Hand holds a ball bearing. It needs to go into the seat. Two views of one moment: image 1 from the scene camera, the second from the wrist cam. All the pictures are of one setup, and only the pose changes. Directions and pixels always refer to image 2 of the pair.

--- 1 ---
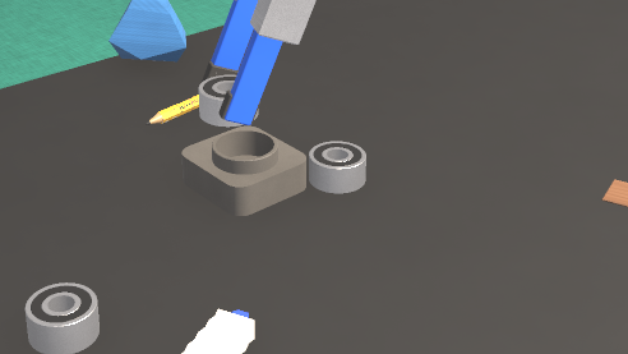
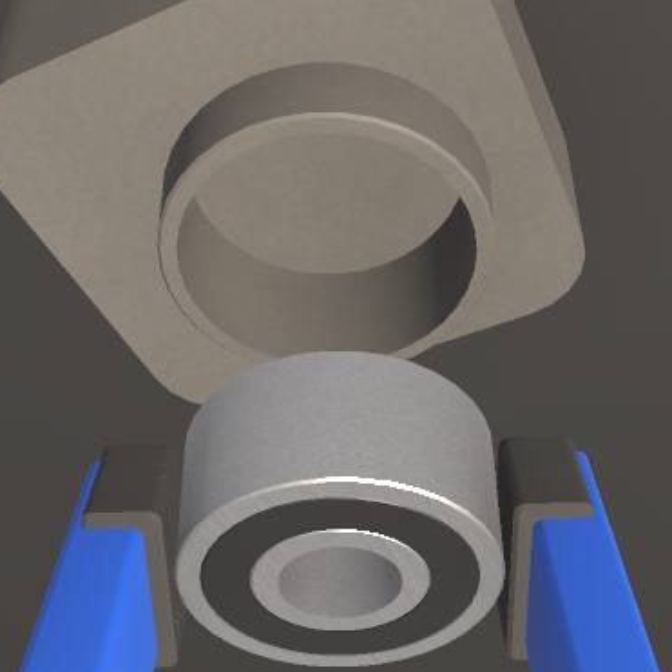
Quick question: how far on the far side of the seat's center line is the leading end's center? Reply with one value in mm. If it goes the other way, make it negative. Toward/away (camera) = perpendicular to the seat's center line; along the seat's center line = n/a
+9.4

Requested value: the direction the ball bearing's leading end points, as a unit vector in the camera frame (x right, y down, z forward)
[-0.01, -0.81, 0.59]

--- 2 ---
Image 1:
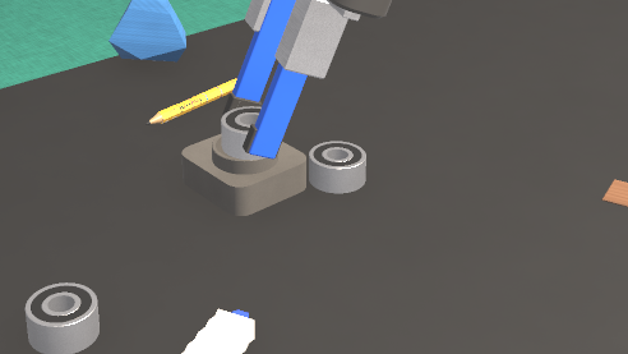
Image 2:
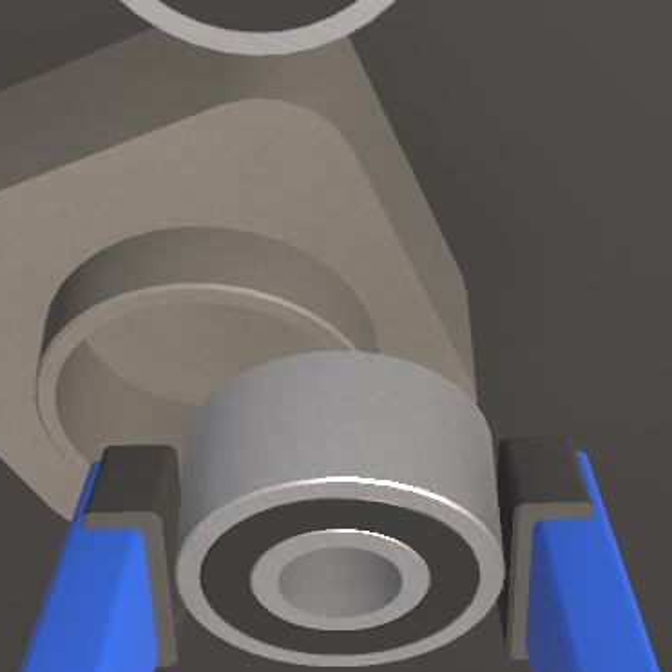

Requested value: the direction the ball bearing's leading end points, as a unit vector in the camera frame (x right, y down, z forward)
[-0.01, -0.81, 0.59]

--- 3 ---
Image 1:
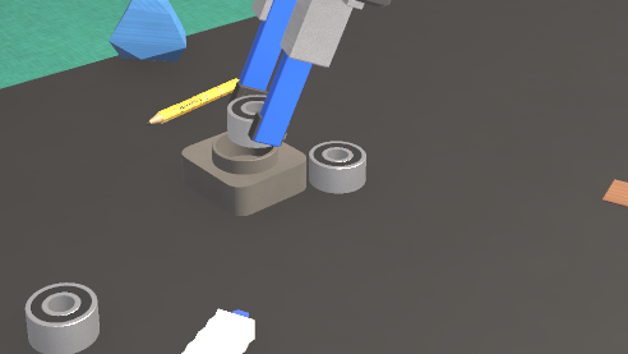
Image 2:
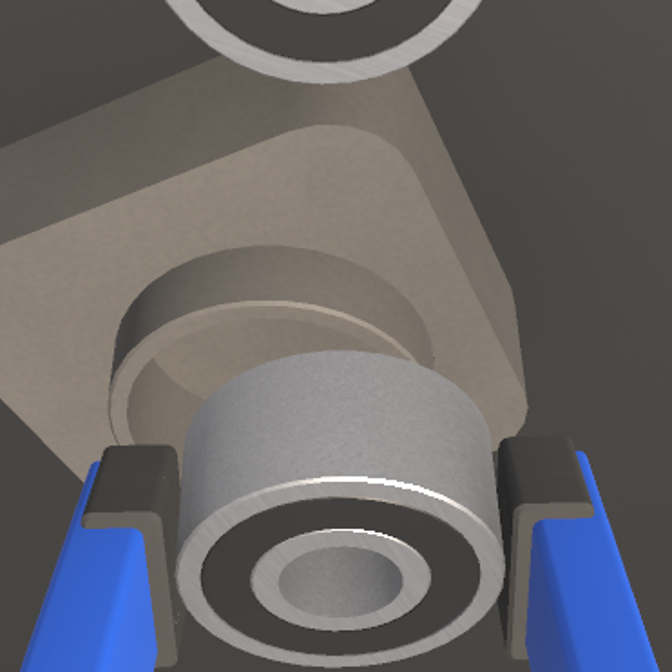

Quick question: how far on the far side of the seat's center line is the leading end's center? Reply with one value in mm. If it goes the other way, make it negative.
-5.8

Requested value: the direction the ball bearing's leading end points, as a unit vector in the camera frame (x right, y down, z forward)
[-0.03, -0.80, 0.59]

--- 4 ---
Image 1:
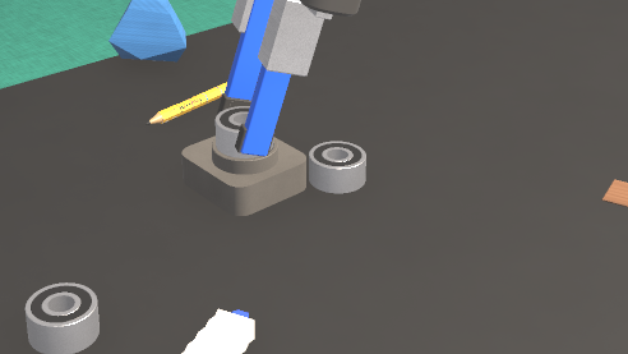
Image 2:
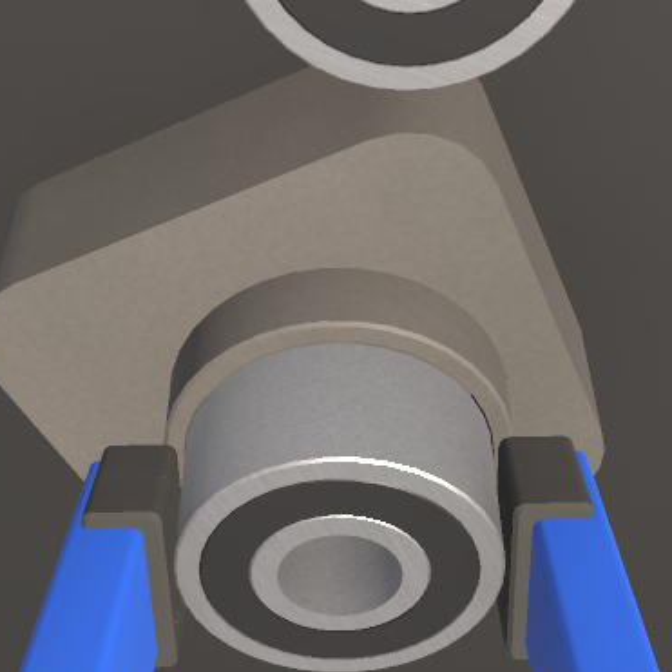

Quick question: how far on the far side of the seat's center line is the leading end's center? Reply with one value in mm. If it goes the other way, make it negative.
0.0

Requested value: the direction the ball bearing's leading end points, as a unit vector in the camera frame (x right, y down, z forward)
[-0.01, -0.75, 0.66]

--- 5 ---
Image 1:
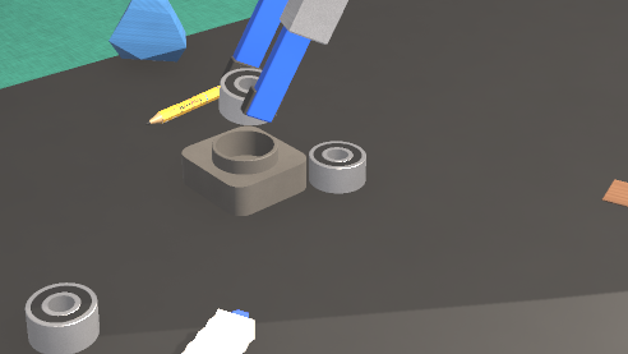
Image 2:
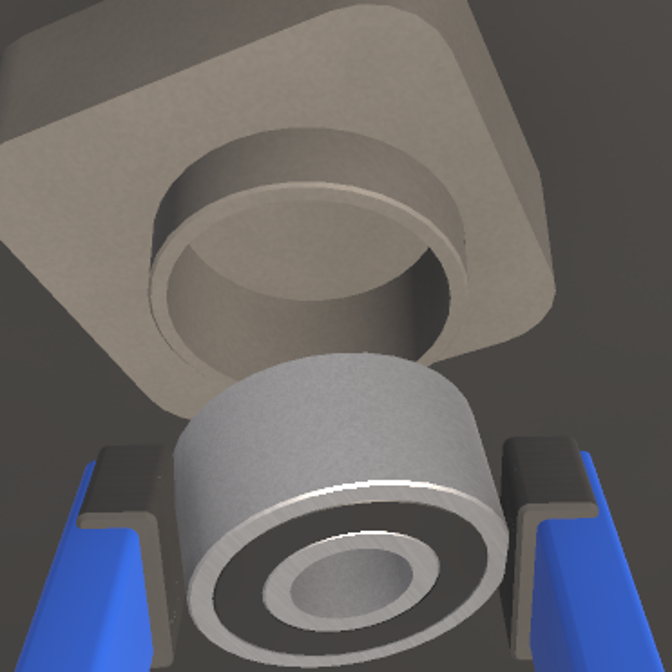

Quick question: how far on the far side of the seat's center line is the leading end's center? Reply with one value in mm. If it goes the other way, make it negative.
-1.9

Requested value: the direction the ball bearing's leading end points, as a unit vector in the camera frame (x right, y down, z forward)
[-0.18, -0.81, 0.56]
